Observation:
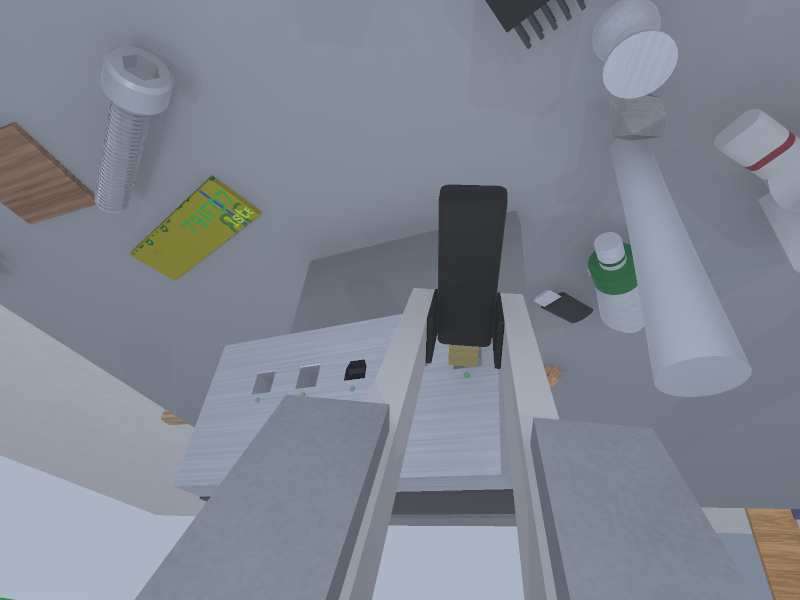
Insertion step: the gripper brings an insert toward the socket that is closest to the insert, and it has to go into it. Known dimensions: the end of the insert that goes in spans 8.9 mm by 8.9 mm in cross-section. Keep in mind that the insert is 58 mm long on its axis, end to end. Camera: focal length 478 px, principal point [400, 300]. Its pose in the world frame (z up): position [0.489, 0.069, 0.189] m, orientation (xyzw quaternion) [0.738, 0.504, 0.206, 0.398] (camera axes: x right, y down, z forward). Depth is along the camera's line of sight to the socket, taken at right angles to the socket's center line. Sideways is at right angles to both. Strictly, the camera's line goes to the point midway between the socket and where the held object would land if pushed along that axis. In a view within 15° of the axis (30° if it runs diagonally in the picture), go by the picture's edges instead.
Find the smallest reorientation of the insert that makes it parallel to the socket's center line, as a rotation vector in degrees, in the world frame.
[0, 11, 20]
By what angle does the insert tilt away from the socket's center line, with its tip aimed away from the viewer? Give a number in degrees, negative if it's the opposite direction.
-0.5
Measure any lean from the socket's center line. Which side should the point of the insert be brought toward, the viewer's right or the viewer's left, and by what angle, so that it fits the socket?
The viewer's right, 23.0°
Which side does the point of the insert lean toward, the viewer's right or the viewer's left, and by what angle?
The viewer's left, 23.0°
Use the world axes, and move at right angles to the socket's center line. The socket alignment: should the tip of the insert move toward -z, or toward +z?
-z
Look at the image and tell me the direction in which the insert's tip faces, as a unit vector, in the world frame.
[0.92, -0.34, 0.19]
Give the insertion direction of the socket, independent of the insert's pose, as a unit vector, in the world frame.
[1.00, 0.00, 0.00]
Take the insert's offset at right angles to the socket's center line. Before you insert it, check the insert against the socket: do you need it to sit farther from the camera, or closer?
Farther
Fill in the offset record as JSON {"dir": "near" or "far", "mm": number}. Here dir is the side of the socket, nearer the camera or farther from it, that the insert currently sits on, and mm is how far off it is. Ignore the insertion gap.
{"dir": "near", "mm": 2.1}
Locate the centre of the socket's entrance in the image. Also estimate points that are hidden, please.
[467, 354]
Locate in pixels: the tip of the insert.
[463, 355]
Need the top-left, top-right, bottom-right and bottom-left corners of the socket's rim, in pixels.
[454, 344], [480, 340], [480, 365], [453, 368]
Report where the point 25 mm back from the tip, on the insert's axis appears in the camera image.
[466, 297]
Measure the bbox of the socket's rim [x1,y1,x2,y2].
[453, 340, 480, 368]
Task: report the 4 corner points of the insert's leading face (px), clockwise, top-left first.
[450, 345], [476, 347], [476, 367], [449, 364]
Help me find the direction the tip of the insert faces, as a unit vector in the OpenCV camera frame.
[0.05, 0.75, 0.66]
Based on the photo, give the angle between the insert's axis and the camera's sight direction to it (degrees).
41.7°
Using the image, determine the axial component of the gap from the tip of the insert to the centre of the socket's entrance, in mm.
3.5 mm
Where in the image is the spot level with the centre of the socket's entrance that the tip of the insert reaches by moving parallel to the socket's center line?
[466, 361]
